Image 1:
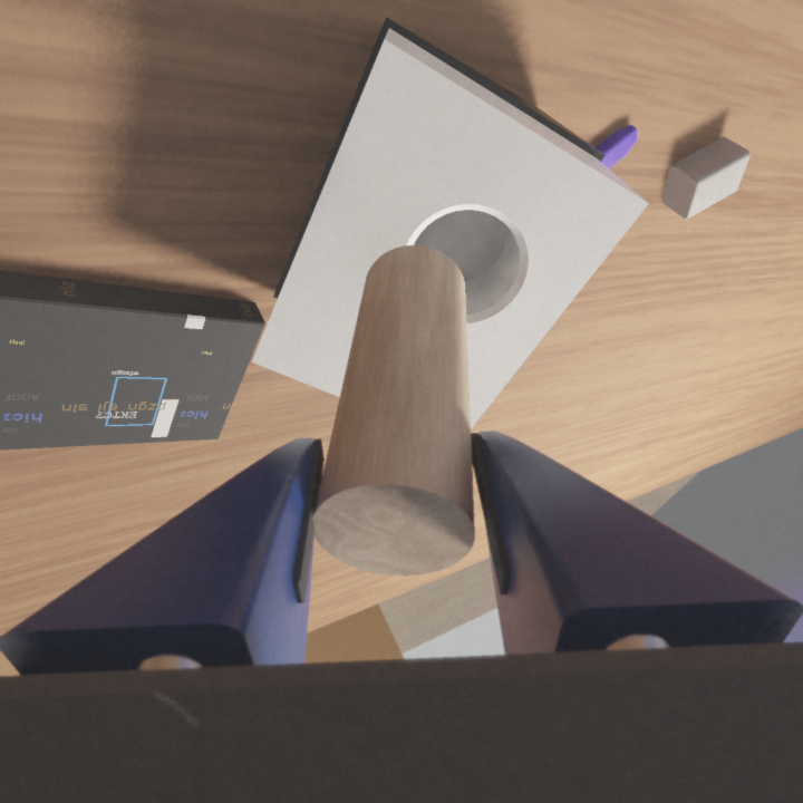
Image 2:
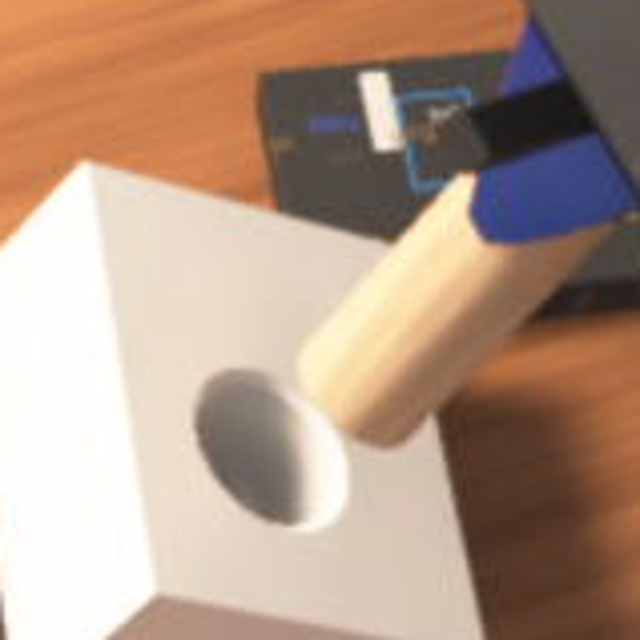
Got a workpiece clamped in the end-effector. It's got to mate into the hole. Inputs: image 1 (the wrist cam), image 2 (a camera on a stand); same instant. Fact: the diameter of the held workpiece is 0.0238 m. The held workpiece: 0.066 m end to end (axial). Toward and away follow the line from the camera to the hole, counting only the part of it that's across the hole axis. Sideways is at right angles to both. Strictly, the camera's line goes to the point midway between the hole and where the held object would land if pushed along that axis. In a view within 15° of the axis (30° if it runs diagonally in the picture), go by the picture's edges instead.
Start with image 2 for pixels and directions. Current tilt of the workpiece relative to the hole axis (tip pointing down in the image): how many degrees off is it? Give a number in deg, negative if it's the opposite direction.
5

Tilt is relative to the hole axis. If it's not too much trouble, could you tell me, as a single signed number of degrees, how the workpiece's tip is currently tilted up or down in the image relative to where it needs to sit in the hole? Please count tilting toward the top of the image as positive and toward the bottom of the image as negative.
-5°

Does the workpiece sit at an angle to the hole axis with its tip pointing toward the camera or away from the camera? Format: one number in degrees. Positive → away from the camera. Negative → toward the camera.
-5

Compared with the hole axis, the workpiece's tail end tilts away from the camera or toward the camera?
Away

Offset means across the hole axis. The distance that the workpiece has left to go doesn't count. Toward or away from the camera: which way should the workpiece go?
Toward the camera

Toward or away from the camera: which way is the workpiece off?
Away from the camera
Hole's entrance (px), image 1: [464, 268]
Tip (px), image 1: [414, 291]
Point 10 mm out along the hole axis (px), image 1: [468, 285]
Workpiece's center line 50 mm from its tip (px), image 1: [400, 451]
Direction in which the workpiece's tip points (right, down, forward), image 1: [0.07, -0.69, 0.72]
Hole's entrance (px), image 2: [270, 448]
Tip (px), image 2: [356, 393]
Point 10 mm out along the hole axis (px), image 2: [304, 418]
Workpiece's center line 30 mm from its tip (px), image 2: [459, 282]
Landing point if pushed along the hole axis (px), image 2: [316, 428]
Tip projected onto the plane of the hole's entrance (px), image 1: [413, 270]

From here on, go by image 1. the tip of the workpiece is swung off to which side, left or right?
right

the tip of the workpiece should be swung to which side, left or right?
left
